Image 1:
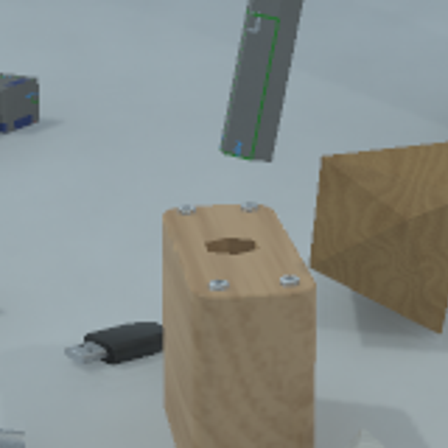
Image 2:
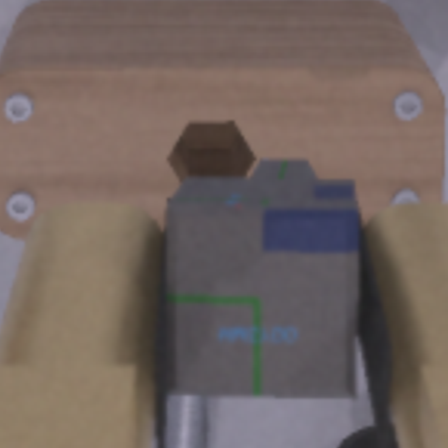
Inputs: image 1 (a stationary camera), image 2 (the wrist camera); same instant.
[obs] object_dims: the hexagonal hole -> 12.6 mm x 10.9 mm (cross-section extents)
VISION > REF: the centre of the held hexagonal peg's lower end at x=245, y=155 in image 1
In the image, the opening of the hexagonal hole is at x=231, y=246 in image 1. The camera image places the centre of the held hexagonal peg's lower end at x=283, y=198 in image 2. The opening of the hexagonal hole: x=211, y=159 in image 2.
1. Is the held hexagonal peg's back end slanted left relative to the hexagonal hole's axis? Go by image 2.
Yes
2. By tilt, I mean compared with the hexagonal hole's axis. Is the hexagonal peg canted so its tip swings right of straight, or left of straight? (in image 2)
Right
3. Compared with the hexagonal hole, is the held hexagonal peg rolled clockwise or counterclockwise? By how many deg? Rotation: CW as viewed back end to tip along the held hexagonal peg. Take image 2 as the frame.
0°
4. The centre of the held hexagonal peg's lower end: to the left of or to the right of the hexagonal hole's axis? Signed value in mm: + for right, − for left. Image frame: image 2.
8.9
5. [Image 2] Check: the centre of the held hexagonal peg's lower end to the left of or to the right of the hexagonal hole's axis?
Right
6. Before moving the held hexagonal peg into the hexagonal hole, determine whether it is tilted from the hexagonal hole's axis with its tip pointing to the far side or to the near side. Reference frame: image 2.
Far side
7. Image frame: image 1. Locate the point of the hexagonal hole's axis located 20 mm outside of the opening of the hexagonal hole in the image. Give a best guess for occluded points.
x=231, y=154
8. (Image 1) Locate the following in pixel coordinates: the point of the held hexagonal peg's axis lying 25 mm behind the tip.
x=268, y=36
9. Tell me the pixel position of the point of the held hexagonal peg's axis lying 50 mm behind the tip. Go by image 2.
x=269, y=262
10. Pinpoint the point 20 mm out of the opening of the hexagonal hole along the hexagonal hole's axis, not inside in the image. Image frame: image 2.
x=214, y=206
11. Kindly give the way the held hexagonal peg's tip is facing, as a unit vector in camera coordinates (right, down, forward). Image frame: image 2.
[0.07, 0.02, 1.00]
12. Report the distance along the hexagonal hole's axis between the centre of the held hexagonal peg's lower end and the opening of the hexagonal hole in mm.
21.9 mm
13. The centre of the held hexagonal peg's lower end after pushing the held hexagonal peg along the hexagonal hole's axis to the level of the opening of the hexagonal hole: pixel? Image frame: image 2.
x=274, y=147
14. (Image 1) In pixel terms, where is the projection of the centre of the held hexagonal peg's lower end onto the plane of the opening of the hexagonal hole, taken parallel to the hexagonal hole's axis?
x=245, y=258
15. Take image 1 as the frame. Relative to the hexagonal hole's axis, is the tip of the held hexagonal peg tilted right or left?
Left
